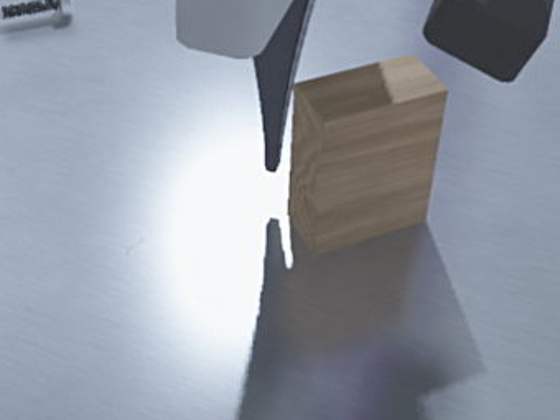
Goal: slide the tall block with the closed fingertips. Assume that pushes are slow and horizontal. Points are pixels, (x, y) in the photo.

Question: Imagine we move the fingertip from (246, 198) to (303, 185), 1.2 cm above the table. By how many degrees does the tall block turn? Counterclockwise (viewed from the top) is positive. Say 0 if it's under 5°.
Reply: -12
